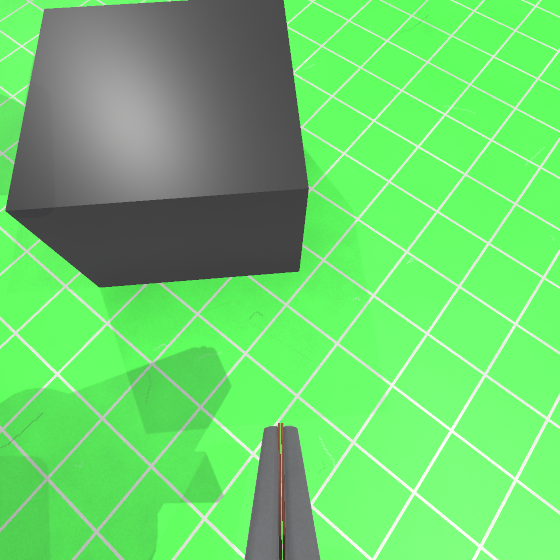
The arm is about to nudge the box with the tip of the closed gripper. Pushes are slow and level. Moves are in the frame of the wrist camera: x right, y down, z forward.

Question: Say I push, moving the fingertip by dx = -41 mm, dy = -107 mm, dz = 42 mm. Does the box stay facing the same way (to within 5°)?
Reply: Yes.

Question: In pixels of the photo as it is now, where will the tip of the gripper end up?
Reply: (182, 144)

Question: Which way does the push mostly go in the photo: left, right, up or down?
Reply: up

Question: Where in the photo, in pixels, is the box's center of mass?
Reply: (183, 152)

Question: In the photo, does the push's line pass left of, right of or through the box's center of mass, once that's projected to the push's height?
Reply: Through it
